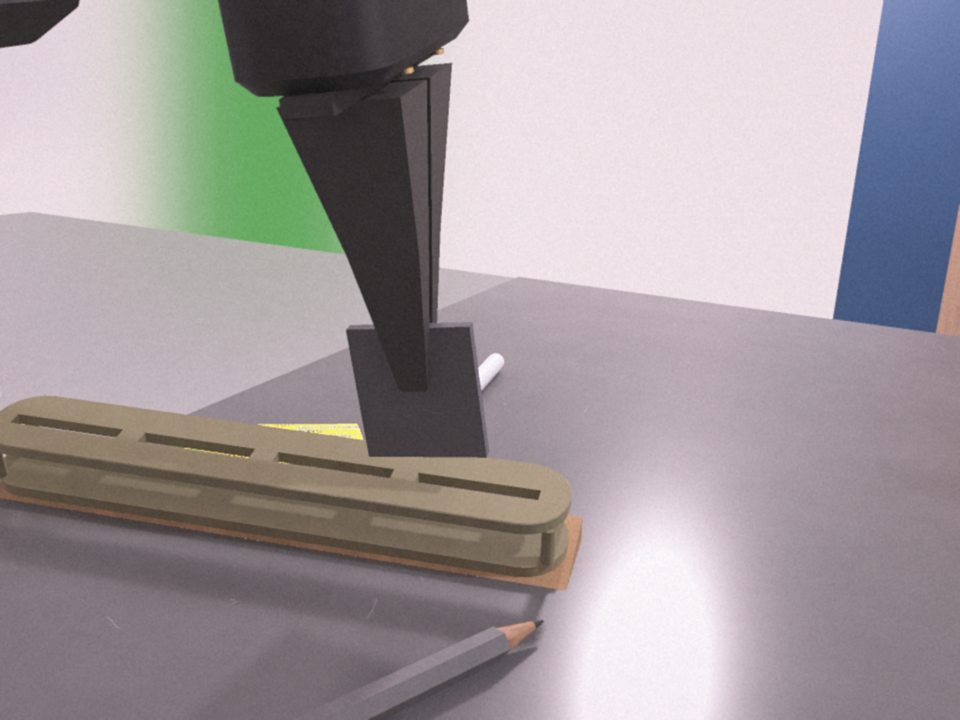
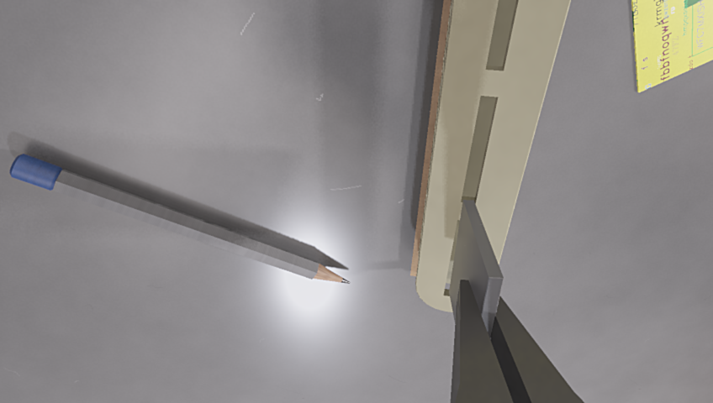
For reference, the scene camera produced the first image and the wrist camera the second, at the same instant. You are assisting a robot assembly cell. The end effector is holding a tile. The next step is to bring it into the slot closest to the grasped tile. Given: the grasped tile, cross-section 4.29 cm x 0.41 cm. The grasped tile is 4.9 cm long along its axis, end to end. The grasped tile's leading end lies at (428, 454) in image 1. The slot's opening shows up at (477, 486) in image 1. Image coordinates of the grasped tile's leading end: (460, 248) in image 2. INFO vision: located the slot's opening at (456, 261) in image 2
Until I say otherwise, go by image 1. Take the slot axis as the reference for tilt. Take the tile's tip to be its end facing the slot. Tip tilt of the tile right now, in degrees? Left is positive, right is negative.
-6.8°
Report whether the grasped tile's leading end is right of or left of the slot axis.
Left
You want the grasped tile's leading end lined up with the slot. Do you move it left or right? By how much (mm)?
Right, 16.9 mm
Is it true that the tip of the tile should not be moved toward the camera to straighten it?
Yes
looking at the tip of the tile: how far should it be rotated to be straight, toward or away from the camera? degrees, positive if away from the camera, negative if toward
+8.2°
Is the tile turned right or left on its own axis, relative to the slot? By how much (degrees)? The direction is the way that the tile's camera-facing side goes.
Right, 0.3°
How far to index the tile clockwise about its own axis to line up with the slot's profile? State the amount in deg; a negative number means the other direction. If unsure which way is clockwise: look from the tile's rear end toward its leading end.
0.3
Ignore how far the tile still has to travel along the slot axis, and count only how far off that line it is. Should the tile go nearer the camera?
Yes
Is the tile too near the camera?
No
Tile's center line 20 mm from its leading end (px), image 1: (420, 403)
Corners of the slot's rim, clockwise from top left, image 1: (418, 472), (541, 490), (538, 500), (414, 482)
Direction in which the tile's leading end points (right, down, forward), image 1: [0.12, 0.91, 0.40]
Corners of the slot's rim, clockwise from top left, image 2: (457, 219), (471, 221), (455, 297), (443, 295)
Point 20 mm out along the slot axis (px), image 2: (456, 294)
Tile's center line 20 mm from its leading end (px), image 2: (468, 278)
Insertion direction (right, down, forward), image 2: [0.17, -0.57, 0.81]
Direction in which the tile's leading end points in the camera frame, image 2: [0.06, -0.45, 0.89]
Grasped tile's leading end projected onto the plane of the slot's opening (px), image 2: (460, 230)
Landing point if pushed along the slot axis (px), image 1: (429, 481)
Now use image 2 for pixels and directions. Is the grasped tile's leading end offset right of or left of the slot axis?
Right
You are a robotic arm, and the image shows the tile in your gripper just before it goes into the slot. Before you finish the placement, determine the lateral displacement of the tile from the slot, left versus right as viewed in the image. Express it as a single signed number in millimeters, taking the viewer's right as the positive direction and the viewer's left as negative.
+1.7 mm
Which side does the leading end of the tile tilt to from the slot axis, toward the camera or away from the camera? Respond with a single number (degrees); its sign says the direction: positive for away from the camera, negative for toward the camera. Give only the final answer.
7.6
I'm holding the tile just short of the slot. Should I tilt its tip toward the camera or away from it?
Toward the camera.
